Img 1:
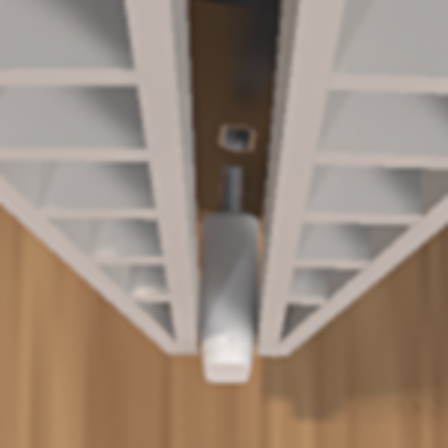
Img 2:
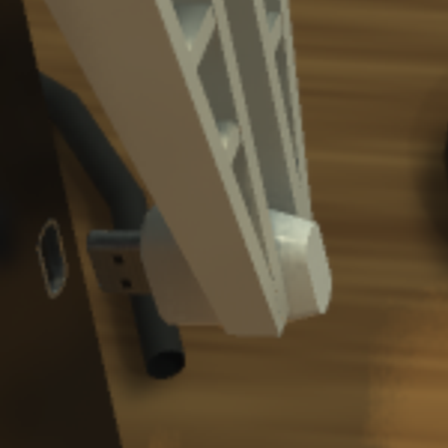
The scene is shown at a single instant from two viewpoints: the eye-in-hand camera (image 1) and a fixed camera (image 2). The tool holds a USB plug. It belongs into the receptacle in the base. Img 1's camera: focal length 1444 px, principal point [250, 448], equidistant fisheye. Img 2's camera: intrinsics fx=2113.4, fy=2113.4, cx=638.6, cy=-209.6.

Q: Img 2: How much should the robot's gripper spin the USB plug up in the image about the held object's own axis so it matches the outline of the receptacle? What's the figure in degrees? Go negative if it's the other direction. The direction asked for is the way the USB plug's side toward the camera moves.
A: 2
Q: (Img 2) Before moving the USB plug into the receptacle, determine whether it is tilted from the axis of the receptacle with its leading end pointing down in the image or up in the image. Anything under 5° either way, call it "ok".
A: Down
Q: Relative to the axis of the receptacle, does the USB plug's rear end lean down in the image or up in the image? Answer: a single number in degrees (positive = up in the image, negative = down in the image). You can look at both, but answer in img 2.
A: 9
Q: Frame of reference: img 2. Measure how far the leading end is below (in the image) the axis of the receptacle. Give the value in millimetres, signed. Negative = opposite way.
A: -1
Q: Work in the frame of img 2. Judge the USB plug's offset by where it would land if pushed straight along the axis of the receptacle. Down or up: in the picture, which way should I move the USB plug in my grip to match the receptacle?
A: down
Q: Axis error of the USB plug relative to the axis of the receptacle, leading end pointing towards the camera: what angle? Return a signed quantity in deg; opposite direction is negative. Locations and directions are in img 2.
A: 2
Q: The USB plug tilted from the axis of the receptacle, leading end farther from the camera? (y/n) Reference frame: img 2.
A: No
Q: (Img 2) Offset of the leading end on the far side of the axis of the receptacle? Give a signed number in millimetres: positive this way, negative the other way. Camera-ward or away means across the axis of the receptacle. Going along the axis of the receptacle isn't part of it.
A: -1
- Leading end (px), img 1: [230, 176]
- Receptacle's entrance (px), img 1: [237, 138]
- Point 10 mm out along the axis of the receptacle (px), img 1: [223, 215]
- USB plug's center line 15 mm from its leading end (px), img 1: [228, 295]
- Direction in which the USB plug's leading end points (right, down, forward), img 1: [0.02, -0.99, 0.17]
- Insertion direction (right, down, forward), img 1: [0.16, -0.98, 0.10]
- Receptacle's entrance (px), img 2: [52, 258]
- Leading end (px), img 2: [96, 261]
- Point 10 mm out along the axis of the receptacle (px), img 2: [138, 276]
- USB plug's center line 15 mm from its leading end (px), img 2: [232, 265]
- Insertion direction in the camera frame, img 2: [-0.96, -0.14, 0.23]
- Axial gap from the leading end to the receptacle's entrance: 5 mm
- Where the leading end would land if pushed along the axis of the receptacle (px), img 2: [51, 252]
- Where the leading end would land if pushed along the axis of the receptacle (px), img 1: [238, 136]
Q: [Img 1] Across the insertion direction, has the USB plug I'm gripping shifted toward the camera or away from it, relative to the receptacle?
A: It has shifted toward the camera.
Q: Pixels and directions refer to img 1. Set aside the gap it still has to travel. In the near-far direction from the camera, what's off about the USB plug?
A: It's too near the camera.
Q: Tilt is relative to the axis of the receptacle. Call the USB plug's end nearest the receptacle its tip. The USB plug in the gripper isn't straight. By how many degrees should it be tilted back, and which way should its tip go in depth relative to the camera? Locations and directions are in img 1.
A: 5°, tip toward the camera
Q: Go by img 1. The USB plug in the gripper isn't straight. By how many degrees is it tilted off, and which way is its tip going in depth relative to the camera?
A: 5°, tip away from the camera
